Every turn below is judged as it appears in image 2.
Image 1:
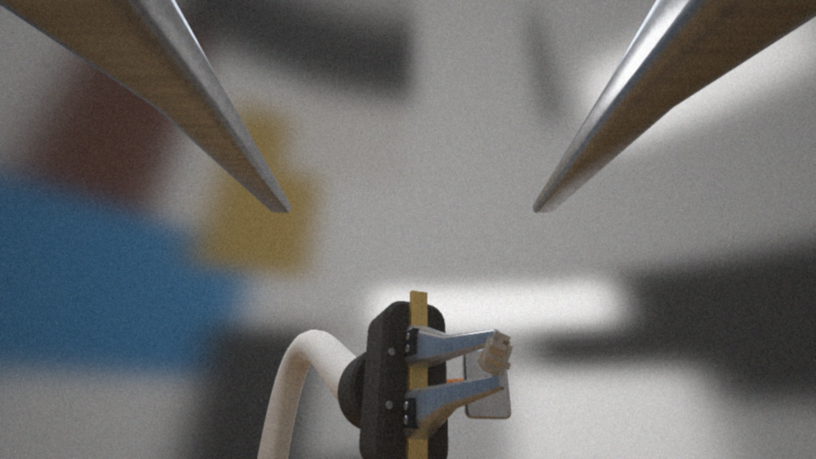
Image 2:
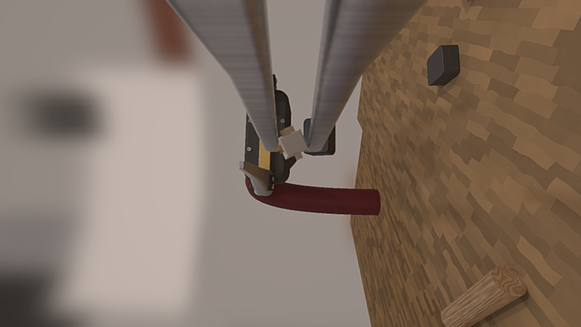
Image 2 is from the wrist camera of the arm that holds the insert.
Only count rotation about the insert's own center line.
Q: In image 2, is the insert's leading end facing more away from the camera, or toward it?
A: Away

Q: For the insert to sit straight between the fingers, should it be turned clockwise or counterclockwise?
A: Clockwise
